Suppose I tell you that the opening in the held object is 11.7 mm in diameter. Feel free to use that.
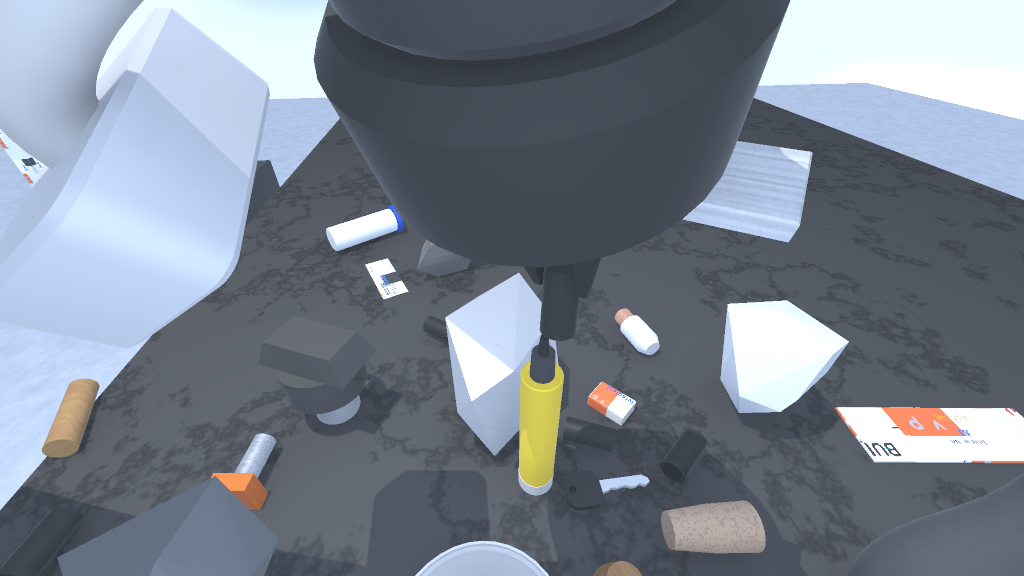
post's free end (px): [544, 337]
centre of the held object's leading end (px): [557, 330]
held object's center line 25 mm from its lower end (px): [563, 274]
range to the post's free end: 16.3 cm
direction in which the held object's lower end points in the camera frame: [-0.02, 0.87, 0.50]
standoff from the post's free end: 3.0 mm
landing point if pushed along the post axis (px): [557, 336]

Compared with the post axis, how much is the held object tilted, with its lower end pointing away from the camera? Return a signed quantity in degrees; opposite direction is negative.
-7

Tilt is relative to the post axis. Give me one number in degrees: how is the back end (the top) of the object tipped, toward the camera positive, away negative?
-7°
